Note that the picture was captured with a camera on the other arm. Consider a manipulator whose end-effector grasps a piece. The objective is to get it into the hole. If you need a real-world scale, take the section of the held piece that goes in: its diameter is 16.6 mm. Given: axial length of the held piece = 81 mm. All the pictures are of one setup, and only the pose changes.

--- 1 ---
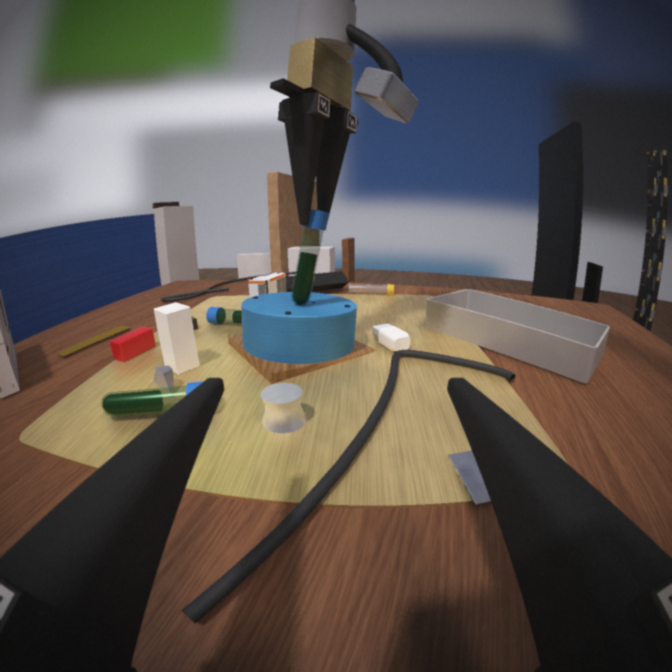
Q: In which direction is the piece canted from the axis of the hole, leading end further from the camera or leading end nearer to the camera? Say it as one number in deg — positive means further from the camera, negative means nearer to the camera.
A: 1
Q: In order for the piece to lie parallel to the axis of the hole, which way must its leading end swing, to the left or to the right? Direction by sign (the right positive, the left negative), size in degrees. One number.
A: 9
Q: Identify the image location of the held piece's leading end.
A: (299, 305)

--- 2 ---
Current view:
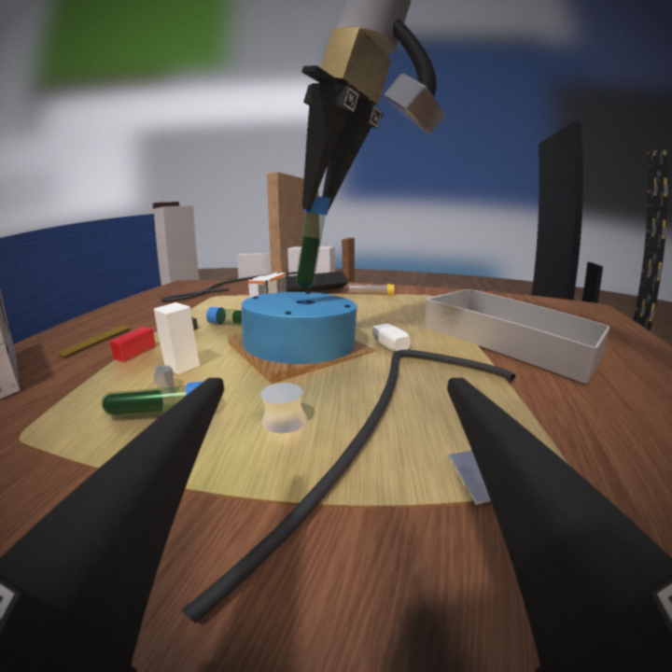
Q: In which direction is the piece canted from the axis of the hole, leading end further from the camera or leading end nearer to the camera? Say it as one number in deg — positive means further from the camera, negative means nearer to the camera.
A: 4
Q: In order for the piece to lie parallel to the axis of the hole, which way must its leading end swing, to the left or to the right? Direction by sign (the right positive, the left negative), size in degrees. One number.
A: 7
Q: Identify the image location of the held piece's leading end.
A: (303, 287)

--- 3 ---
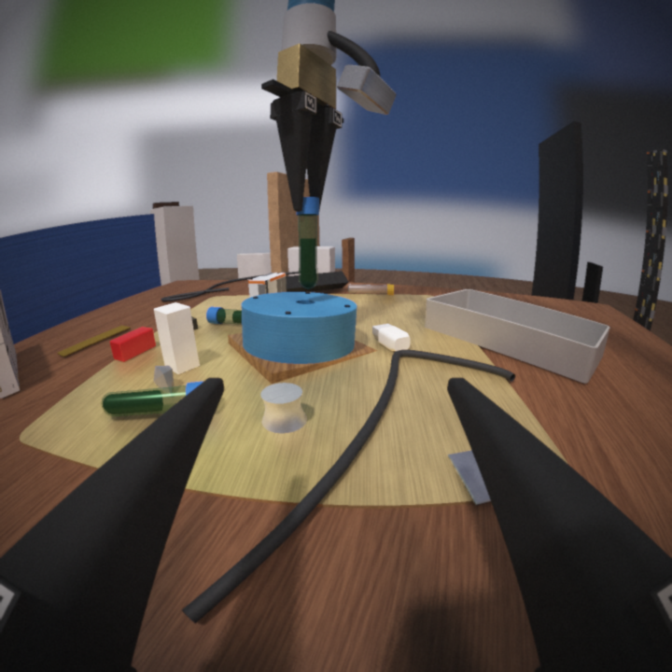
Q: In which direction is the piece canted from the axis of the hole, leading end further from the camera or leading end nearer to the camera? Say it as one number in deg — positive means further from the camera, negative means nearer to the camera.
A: -3
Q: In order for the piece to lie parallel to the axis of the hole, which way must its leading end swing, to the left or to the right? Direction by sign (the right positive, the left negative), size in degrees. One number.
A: -3
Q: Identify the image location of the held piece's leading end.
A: (308, 288)

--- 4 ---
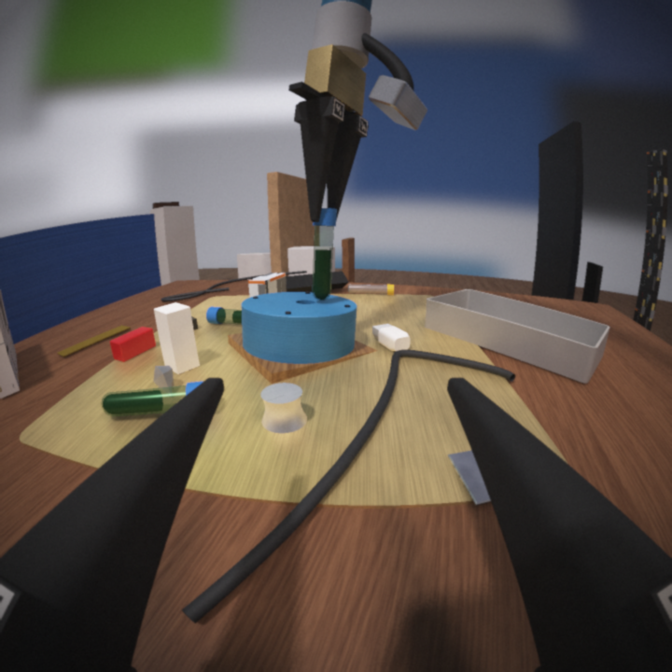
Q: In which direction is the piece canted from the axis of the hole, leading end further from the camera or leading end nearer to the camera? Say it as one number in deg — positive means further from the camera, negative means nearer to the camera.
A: 0
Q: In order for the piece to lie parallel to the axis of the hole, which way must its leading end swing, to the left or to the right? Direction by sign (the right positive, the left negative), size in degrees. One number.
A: 0
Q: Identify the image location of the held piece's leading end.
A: (321, 300)
